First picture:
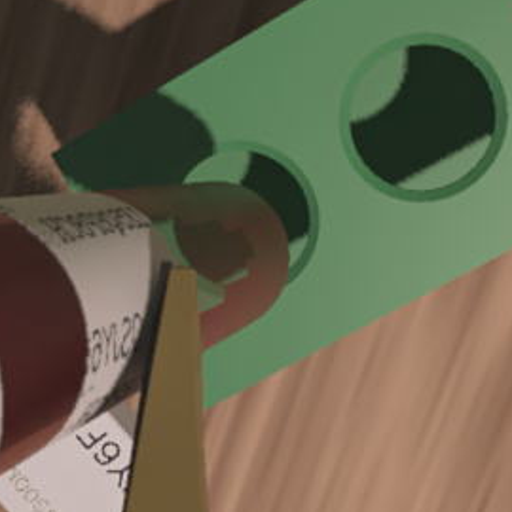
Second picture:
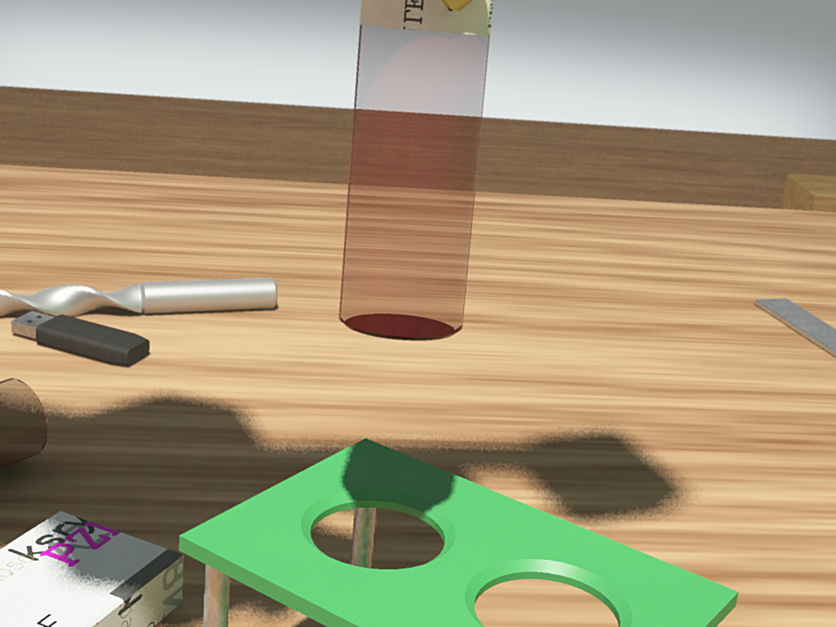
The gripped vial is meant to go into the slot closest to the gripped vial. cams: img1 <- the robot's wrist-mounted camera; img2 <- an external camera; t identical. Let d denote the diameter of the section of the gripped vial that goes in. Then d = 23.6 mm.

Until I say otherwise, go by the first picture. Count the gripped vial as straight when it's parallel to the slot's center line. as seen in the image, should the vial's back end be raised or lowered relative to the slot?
it should be lowered.

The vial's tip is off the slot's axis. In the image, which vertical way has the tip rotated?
Down
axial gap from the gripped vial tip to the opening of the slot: 45 mm
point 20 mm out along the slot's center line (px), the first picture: [226, 234]
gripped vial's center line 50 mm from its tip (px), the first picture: [101, 294]
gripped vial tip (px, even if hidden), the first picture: [217, 256]
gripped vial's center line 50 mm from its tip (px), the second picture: [422, 60]
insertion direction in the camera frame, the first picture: [0.13, -0.20, 0.97]

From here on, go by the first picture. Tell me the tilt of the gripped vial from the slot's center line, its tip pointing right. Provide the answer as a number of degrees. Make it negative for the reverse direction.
8
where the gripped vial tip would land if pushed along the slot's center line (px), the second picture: [381, 531]
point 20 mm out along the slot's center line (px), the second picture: [386, 439]
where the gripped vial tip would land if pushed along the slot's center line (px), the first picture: [248, 222]
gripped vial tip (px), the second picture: [400, 326]

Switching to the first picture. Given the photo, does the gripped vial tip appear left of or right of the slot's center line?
right
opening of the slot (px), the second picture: [378, 527]
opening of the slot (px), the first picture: [239, 221]

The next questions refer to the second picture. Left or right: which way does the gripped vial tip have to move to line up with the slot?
left

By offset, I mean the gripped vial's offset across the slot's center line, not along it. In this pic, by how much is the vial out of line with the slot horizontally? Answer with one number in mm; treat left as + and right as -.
-1 mm
